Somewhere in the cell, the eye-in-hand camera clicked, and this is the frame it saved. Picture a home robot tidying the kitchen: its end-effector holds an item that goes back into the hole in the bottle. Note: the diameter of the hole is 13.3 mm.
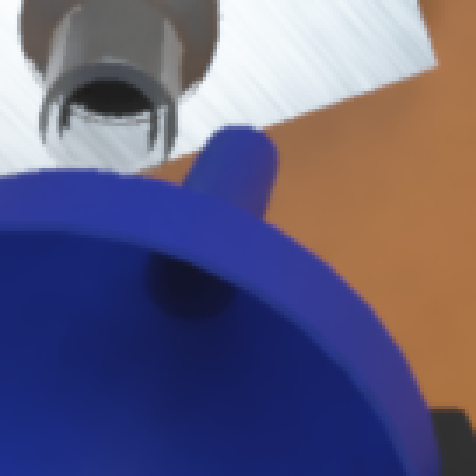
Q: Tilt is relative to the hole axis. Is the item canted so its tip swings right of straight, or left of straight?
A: Right
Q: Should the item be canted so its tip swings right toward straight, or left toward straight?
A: Left
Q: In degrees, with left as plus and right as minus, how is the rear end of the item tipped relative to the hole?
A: +11°
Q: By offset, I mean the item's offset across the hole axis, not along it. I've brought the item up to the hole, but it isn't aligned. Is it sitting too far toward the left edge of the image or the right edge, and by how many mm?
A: The right edge, 17.0 mm
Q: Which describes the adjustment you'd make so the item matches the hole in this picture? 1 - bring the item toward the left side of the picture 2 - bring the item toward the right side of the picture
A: 1
